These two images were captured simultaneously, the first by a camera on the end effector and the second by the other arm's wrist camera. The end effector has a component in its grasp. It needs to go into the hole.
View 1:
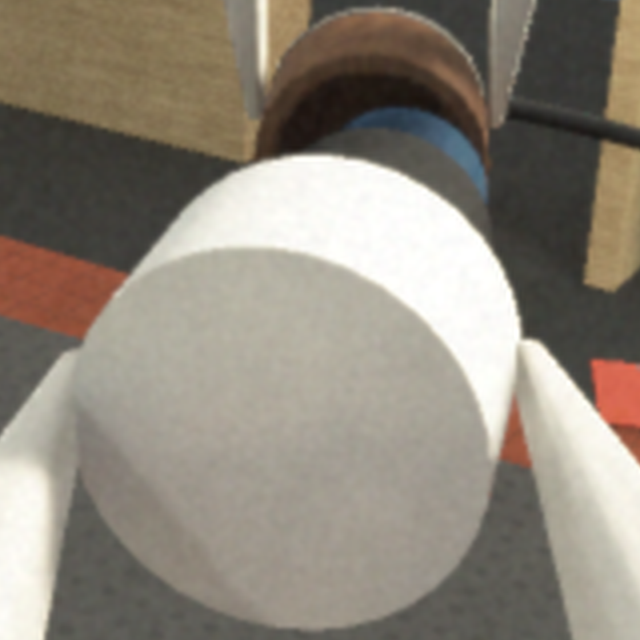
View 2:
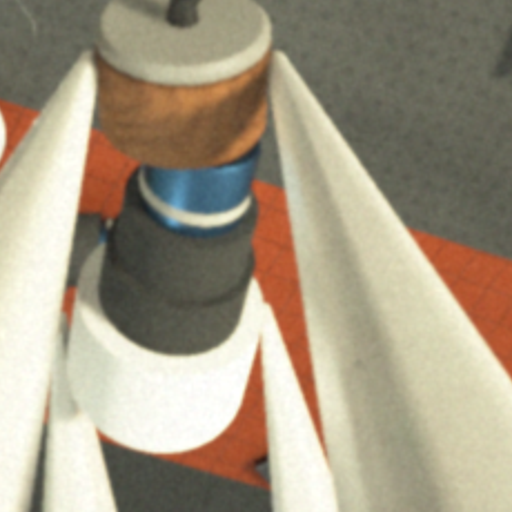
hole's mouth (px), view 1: [370, 164]
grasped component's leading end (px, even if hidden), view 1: [403, 185]
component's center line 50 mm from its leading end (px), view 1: [327, 338]
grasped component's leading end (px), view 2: [206, 132]
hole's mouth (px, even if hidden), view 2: [182, 114]
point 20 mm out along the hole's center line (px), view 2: [182, 184]
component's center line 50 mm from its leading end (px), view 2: [170, 296]
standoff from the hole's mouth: 5.6 mm
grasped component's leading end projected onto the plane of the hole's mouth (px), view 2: [206, 111]
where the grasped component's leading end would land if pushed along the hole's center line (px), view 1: [404, 170]

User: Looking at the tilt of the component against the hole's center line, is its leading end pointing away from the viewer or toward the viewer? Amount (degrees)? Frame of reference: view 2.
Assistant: away, 2.1°

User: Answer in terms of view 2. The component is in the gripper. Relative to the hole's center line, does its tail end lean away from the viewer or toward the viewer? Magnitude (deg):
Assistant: toward, 2.1°

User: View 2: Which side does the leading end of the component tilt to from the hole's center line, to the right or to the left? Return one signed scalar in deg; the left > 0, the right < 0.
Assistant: -9.4

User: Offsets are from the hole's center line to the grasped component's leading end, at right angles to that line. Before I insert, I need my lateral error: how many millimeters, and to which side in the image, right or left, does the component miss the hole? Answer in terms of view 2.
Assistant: 5.1 mm, right

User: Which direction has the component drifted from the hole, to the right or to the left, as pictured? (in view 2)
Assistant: It has drifted to the right.

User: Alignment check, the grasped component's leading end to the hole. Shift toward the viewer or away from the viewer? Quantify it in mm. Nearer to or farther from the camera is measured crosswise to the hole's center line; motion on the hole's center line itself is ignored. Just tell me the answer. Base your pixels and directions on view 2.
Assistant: toward, 0.9 mm
